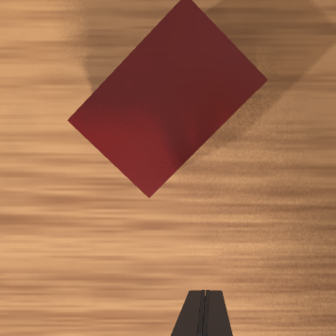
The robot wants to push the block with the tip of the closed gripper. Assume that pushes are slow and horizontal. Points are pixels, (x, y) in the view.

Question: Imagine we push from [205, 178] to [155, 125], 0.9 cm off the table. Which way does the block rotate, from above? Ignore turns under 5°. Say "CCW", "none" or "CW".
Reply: CW
